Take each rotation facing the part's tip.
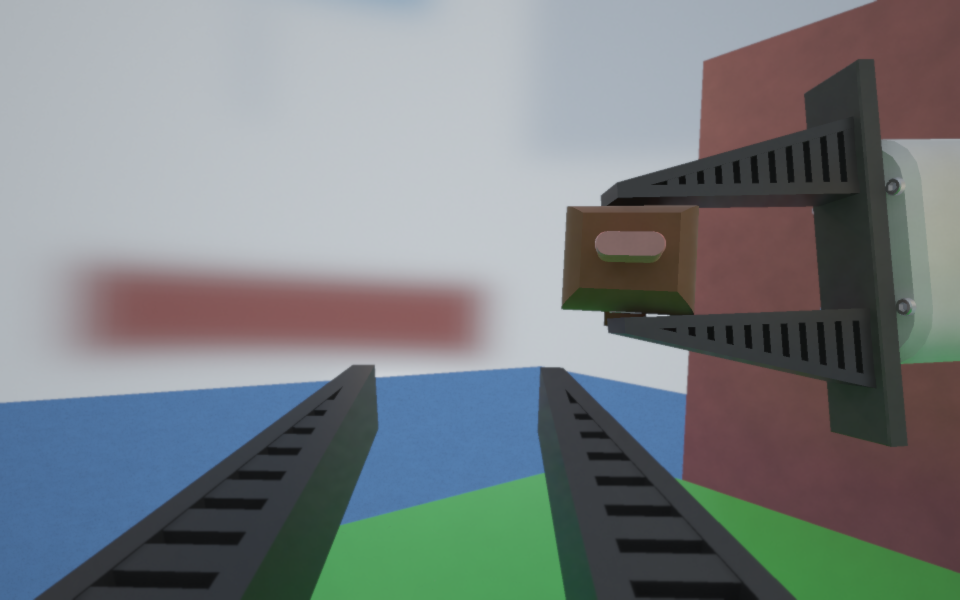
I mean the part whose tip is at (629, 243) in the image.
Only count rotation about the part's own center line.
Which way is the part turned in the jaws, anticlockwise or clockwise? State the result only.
clockwise
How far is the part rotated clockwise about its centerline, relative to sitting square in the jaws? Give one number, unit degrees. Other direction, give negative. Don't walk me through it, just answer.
6
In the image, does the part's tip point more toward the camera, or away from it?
toward
